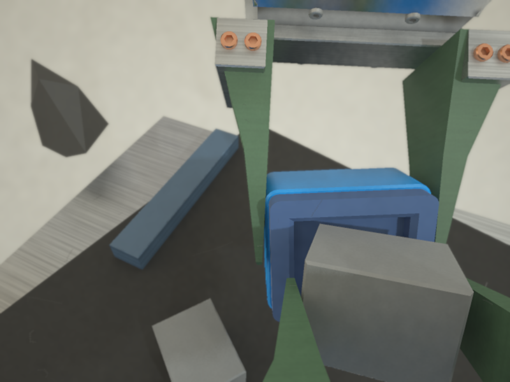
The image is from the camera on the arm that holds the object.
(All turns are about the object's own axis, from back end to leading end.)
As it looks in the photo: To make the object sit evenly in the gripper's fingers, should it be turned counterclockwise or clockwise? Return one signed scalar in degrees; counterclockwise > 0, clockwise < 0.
6.1
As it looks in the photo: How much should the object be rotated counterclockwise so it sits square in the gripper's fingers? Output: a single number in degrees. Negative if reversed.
6.1
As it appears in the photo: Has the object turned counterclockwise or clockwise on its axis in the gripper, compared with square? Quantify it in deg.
clockwise, 6.1°
